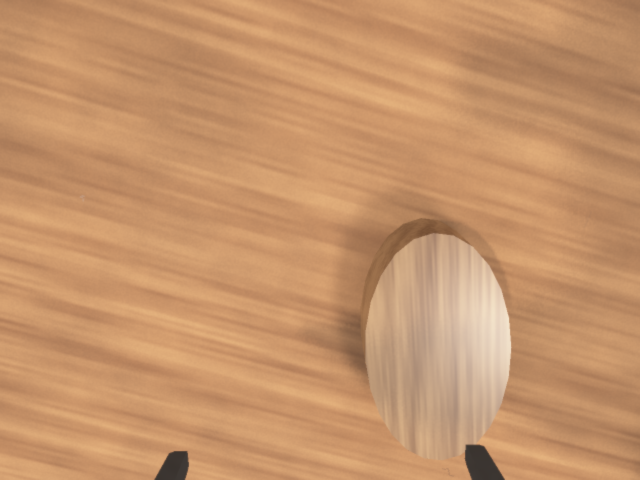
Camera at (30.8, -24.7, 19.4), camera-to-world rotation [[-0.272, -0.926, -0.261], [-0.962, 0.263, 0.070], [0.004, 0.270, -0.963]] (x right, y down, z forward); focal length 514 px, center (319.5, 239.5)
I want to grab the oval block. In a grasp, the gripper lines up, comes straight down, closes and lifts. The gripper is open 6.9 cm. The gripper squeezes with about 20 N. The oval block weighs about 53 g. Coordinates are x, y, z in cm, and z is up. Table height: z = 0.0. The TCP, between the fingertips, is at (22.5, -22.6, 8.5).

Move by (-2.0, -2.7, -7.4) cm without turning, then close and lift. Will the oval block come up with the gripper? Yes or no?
No

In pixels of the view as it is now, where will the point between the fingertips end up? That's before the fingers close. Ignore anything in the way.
(403, 354)

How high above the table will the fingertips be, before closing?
1.1 cm
